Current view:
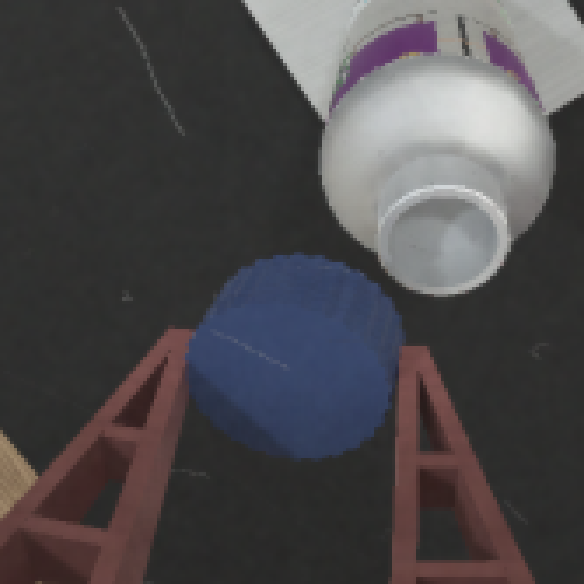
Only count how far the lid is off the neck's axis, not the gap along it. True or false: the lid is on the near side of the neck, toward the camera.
False
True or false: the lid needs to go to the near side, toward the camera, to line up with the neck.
True
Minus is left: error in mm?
-19.1 mm
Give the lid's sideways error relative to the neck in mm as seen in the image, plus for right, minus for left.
-19.1 mm
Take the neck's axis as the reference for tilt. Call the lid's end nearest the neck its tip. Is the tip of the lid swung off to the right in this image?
Yes.
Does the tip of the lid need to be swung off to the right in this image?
No.
